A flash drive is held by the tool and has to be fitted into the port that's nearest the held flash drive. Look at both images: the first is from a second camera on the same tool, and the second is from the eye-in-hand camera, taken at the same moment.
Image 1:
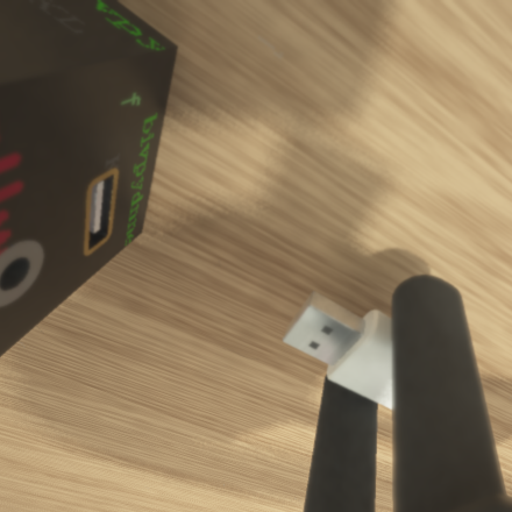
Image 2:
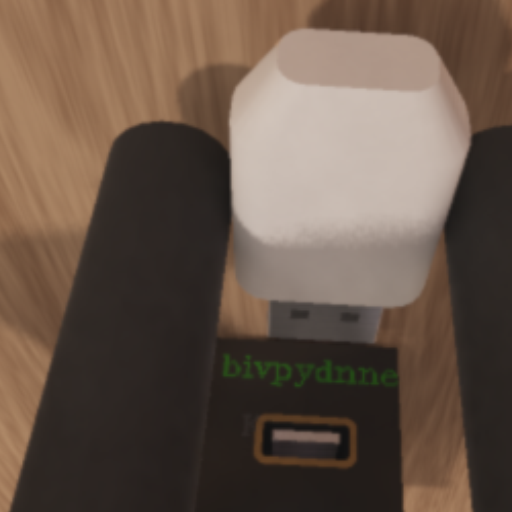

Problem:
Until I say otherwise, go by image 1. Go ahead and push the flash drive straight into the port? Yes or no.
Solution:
Yes. It's lined up and straight, so push it straight in.
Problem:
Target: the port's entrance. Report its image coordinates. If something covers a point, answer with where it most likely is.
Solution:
[100, 213]
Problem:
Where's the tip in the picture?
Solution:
[297, 316]
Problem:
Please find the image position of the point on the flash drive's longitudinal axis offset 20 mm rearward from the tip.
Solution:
[380, 361]
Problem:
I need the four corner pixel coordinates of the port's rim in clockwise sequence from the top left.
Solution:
[91, 186], [114, 172], [107, 235], [87, 251]
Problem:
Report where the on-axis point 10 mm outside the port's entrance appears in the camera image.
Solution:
[166, 248]
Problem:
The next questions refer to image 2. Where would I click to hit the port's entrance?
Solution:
[305, 440]
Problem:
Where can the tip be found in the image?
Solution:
[321, 322]
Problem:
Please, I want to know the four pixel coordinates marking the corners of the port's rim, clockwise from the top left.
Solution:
[263, 420], [349, 425], [349, 460], [260, 456]
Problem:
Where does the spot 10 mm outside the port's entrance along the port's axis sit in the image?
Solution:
[309, 412]
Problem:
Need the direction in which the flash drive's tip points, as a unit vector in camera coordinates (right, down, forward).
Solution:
[-0.06, 0.62, 0.78]
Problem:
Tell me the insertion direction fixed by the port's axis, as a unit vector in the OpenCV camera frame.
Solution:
[-0.05, 0.63, 0.78]
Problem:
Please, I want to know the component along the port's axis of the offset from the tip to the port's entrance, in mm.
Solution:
34 mm
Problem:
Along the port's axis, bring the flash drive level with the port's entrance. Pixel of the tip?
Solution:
[306, 437]
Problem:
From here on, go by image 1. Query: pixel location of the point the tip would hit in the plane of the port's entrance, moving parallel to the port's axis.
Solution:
[101, 212]
